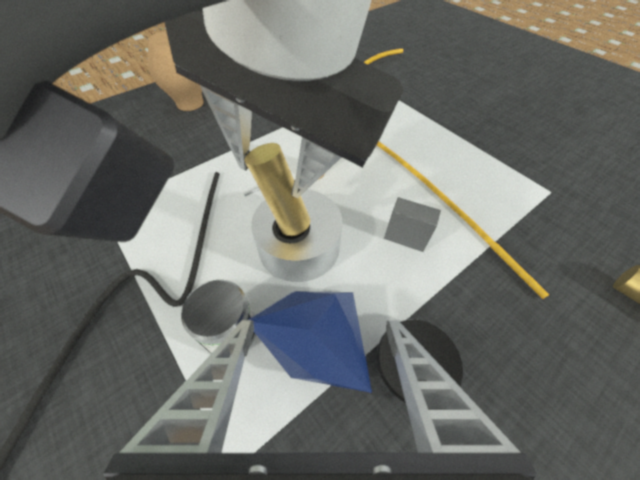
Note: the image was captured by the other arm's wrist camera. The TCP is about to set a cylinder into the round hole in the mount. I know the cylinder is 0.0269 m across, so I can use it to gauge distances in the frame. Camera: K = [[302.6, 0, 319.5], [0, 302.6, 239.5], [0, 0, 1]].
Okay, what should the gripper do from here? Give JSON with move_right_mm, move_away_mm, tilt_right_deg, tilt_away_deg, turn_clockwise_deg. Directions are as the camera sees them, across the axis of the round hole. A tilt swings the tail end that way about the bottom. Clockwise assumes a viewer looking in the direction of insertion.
{"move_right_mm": -4.0, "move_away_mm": 1.7, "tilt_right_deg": 15, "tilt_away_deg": -11, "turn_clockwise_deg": 0}
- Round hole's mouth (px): (291, 226)
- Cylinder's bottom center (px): (295, 223)
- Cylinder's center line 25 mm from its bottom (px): (285, 201)
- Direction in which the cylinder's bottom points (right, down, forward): [0.27, 0.66, 0.70]
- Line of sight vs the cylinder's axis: 50 degrees
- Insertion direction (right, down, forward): [-0.01, 0.57, 0.82]
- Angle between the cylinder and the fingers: 31 degrees
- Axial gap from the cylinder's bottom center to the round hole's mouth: 6.0 mm
